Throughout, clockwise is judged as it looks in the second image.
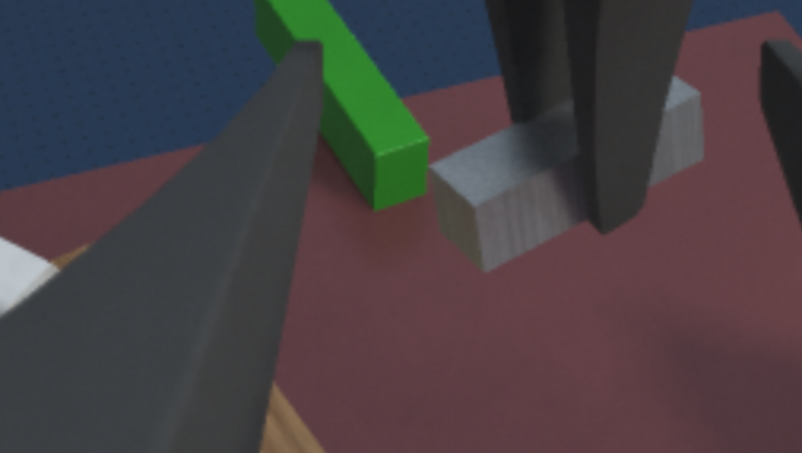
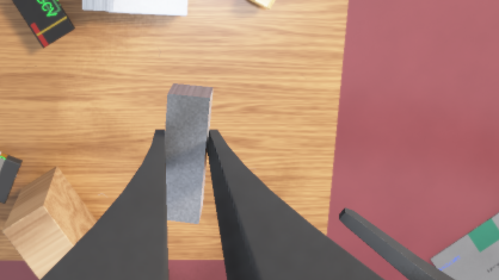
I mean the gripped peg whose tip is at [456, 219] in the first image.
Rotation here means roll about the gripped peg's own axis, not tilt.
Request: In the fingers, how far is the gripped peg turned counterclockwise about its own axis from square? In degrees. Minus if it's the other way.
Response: -9
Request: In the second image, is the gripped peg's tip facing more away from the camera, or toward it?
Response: away
